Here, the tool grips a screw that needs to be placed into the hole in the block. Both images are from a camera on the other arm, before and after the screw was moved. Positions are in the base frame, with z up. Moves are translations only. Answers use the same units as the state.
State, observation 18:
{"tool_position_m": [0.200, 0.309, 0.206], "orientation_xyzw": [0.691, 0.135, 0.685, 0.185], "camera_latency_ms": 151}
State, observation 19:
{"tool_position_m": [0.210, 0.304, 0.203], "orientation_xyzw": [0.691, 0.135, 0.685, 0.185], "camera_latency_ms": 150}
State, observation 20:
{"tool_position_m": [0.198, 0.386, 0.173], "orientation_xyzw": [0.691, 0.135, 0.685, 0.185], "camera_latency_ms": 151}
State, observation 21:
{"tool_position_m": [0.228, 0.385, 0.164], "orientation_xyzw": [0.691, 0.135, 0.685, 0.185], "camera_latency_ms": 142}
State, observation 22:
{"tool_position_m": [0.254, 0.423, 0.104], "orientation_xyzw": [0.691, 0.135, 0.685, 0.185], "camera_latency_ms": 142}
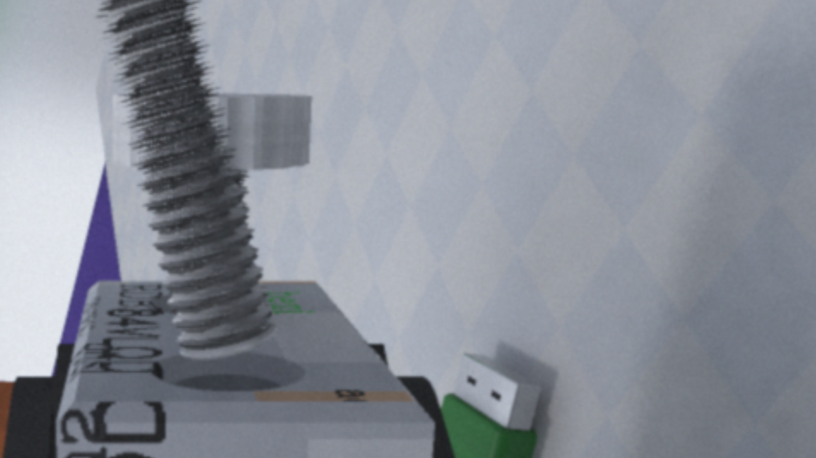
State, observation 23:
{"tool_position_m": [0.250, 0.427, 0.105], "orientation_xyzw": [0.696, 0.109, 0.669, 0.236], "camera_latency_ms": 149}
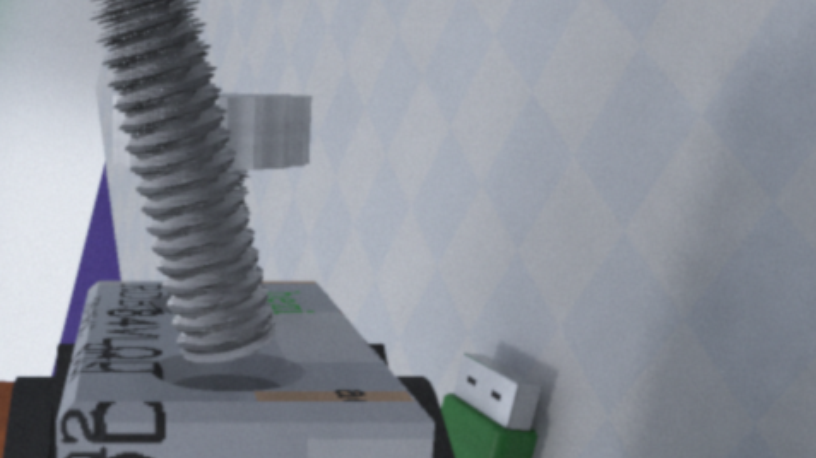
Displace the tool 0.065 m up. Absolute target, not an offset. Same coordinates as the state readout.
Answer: [0.250, 0.427, 0.170]
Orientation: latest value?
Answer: [0.696, 0.109, 0.669, 0.236]
